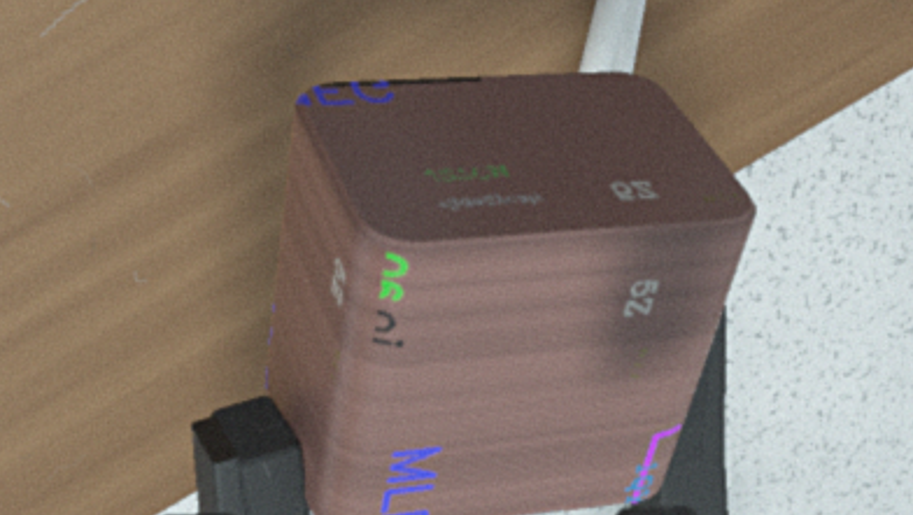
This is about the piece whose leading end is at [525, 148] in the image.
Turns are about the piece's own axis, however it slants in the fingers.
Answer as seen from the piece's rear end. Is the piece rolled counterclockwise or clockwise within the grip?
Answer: Counterclockwise
